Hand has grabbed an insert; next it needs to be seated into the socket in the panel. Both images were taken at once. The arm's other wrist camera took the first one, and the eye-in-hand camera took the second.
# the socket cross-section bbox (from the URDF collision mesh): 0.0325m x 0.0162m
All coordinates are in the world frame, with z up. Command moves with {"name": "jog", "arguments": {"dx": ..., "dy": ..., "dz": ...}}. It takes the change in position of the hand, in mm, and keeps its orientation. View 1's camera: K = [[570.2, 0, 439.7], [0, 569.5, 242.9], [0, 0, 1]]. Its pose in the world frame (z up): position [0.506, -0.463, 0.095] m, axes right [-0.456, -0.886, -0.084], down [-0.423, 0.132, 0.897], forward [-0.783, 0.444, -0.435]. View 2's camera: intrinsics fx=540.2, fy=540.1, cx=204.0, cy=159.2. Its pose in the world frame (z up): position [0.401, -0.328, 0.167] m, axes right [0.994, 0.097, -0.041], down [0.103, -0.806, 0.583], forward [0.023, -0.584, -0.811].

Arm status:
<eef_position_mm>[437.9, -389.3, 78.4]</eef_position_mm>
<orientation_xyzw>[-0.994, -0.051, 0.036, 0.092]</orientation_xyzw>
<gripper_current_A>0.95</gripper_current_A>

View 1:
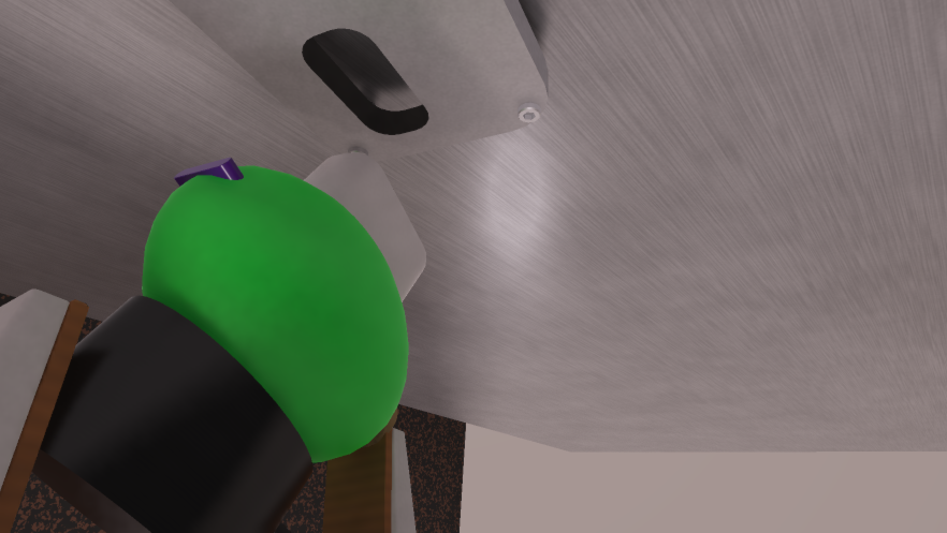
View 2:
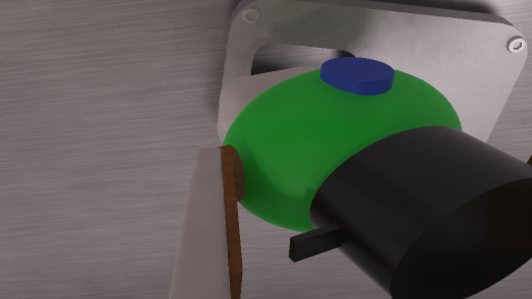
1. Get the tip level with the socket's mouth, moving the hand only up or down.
{"name": "jog", "arguments": {"dx": 0.0, "dy": 0.0, "dz": -23.3}}
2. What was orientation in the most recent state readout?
[-0.994, -0.051, 0.036, 0.092]
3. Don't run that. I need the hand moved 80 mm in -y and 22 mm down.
{"name": "jog", "arguments": {"dx": 0.0, "dy": -80.0, "dz": -22.0}}
